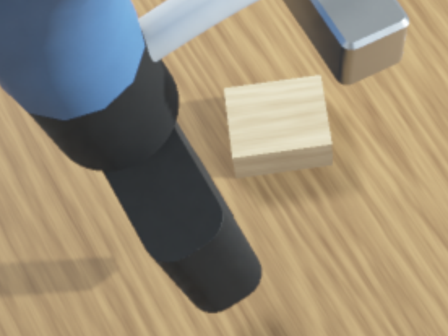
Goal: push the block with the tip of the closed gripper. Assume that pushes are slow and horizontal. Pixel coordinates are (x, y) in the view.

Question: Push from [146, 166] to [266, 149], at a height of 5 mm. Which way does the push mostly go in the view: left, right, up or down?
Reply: right

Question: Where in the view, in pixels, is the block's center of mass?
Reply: [278, 126]

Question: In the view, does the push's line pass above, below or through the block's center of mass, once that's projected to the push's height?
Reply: Below it

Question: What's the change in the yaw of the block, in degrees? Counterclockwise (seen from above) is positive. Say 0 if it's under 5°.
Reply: 23
